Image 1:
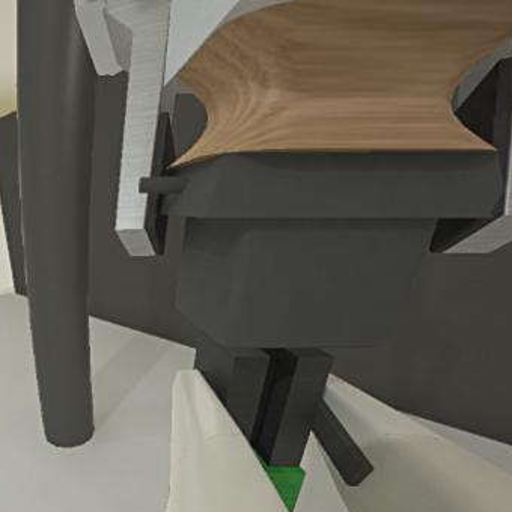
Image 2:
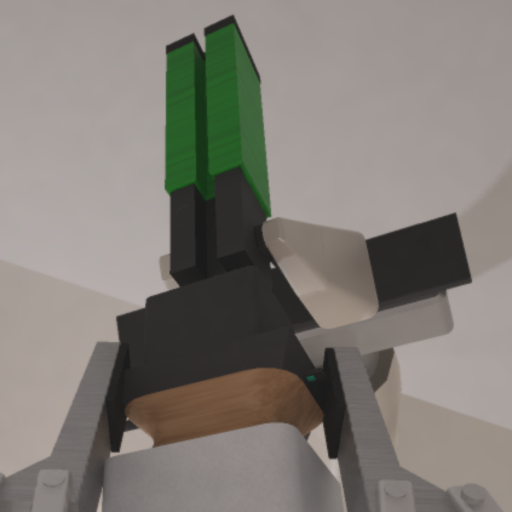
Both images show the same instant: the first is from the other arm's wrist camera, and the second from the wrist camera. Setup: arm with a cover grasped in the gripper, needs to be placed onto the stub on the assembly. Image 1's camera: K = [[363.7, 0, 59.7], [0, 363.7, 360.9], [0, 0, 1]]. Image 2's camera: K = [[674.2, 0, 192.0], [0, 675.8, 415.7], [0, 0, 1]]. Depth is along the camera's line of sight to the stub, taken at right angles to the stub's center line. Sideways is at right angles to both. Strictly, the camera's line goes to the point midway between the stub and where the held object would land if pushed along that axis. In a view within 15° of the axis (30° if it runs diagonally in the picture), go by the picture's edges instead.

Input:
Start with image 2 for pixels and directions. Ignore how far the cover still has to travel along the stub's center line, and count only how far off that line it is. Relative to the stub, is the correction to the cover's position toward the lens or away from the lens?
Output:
Toward the lens
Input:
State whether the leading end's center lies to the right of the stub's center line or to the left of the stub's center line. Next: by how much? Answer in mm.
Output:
0.6 mm left
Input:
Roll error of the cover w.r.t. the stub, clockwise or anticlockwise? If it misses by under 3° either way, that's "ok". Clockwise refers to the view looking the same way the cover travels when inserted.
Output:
ok
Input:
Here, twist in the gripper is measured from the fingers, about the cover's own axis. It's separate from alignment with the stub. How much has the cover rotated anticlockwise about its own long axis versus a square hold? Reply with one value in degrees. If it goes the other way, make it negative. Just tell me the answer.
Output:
+23.8
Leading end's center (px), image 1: (264, 322)
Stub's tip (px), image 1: (259, 340)
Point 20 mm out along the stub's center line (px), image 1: (278, 258)
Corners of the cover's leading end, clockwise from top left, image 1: (172, 304), (293, 304), (397, 348), (222, 348)
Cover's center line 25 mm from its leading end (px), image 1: (291, 206)
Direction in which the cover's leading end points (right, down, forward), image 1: [0.00, 0.92, 0.39]
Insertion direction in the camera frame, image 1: [0.00, 0.92, 0.39]
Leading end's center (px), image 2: (221, 314)
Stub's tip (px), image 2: (222, 285)
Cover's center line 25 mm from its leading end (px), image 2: (224, 389)
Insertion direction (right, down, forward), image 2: [-0.01, -0.89, 0.46]
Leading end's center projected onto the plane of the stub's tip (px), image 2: (221, 297)
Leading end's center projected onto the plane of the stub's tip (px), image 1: (259, 346)
